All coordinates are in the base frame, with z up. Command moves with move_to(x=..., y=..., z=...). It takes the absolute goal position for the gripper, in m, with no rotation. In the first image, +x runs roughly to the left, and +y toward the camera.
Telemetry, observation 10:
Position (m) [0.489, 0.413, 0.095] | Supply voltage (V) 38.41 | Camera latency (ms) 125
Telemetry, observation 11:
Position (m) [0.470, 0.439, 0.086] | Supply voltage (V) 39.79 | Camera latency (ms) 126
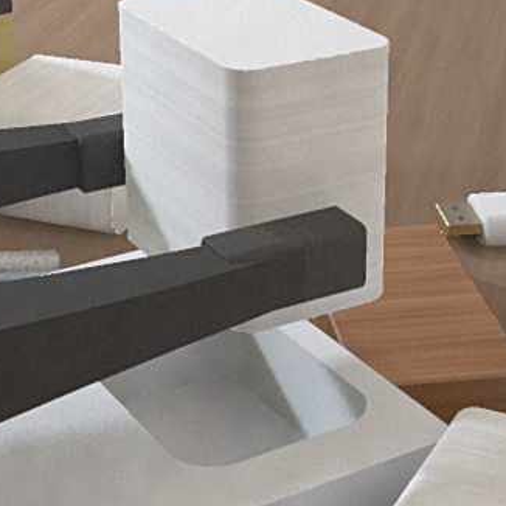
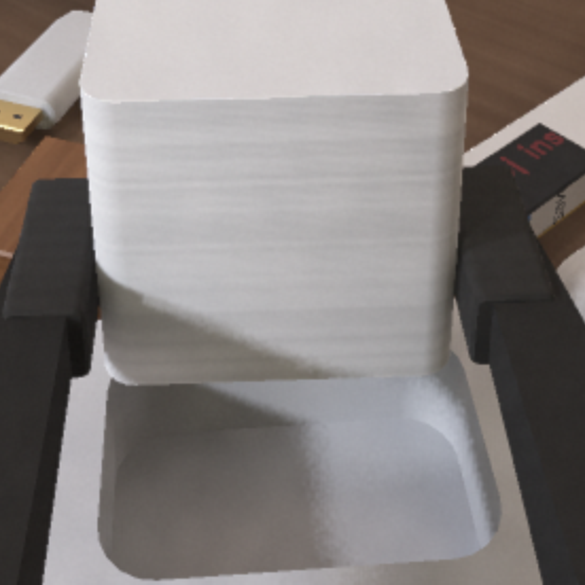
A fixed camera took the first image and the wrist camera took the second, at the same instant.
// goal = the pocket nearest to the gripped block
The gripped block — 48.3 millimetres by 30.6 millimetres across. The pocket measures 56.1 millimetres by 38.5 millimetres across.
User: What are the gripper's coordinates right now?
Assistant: [0.470, 0.439, 0.086]
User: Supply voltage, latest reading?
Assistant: 39.79 V
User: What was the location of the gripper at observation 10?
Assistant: [0.489, 0.413, 0.095]
